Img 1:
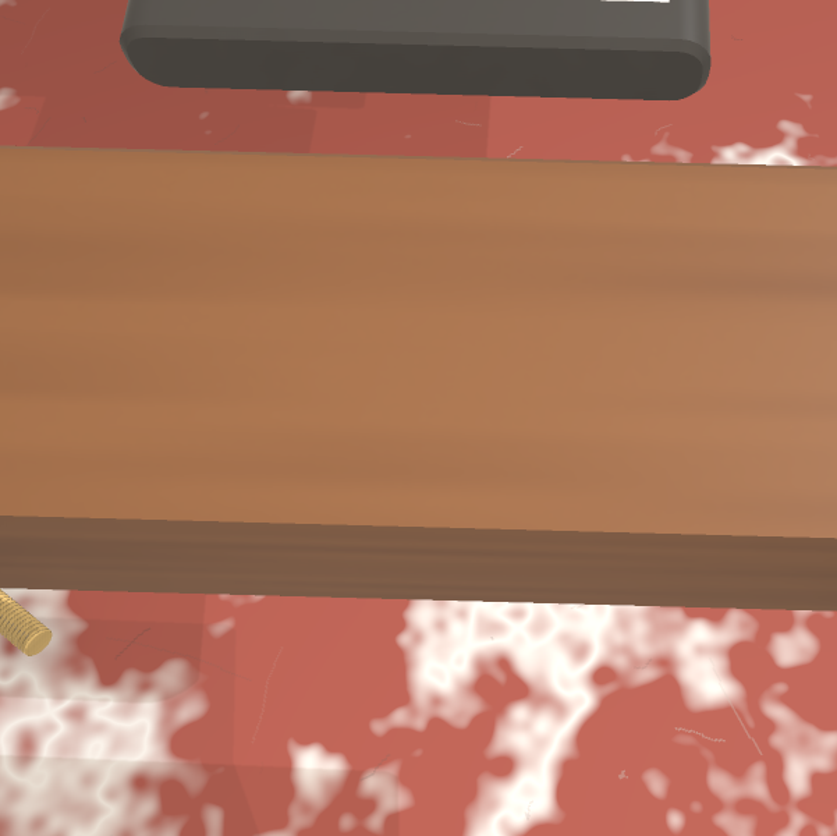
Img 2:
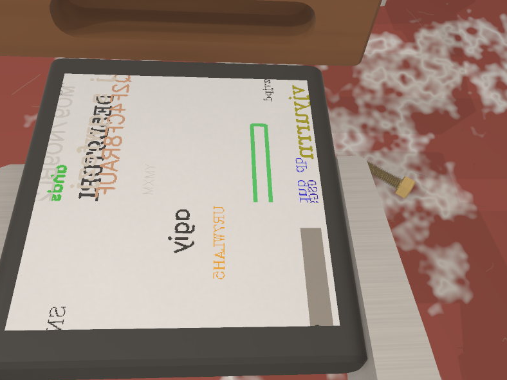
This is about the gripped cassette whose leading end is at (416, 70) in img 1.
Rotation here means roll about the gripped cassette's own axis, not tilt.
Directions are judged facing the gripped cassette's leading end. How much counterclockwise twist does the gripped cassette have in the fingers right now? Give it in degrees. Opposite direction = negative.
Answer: 4
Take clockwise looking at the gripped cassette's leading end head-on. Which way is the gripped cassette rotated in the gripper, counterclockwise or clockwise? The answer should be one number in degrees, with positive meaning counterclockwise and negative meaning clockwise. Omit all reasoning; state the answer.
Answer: 4
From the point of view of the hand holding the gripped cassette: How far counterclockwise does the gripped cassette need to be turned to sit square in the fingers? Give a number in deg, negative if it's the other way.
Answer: 4
